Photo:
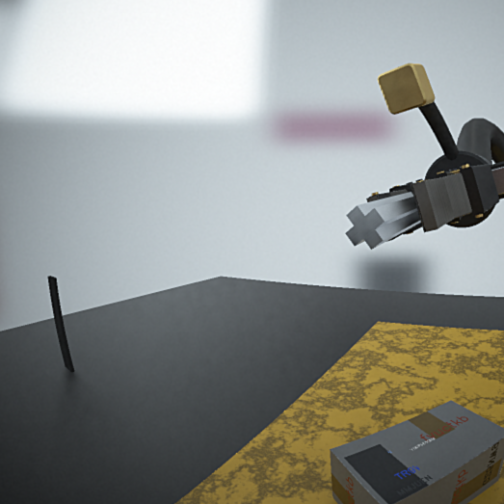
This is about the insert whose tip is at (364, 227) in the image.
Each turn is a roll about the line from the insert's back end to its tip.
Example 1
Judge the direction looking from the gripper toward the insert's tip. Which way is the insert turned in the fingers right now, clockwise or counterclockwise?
Clockwise
